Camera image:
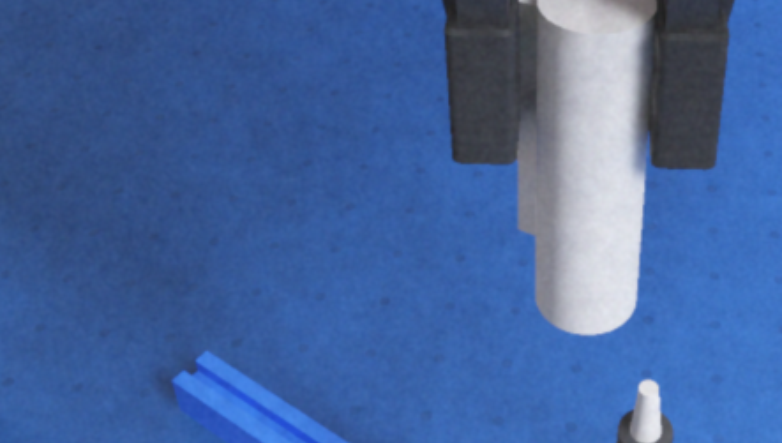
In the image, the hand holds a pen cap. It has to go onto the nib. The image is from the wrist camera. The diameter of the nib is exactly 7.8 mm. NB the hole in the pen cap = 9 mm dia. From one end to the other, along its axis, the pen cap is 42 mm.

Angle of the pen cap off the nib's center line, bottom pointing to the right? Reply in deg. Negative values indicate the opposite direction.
0
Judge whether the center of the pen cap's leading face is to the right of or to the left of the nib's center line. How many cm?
left, 0.8 cm
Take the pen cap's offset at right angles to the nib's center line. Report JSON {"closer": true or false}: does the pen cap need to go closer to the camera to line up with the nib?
{"closer": true}
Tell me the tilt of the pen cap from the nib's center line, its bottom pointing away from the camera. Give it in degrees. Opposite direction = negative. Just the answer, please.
-1
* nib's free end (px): [648, 388]
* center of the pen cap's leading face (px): [585, 298]
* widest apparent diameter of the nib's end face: 19 px
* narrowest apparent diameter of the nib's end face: 15 px
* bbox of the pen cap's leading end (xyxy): [536, 262, 635, 335]
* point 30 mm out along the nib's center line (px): [662, 207]
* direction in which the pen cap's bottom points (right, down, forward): [-0.01, 0.83, 0.56]
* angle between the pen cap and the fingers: 2°
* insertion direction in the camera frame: [0.00, 0.81, 0.58]
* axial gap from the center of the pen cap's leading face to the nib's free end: 0.9 cm
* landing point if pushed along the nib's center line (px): [584, 349]
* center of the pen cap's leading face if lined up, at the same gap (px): [652, 336]
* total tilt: 2°
